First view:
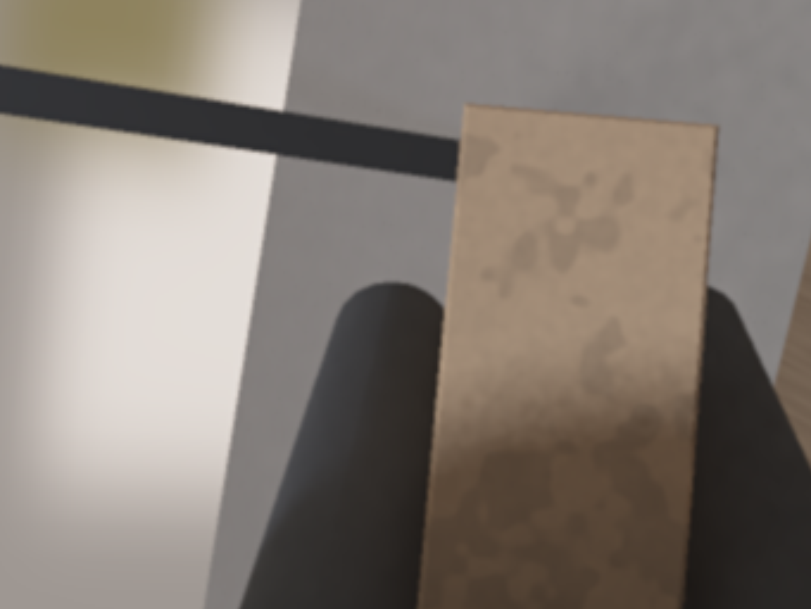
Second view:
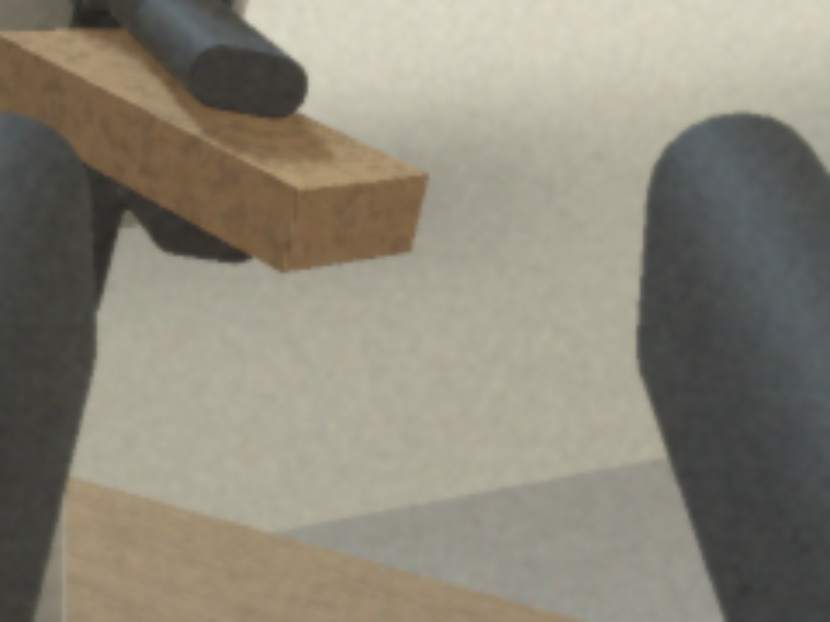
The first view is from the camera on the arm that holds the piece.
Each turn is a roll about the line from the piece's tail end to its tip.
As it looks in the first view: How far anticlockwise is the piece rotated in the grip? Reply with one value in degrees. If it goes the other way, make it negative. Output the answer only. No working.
-5

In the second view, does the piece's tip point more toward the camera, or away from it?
toward

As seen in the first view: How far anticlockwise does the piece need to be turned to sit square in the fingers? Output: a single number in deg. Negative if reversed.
5

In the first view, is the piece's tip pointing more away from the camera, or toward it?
away
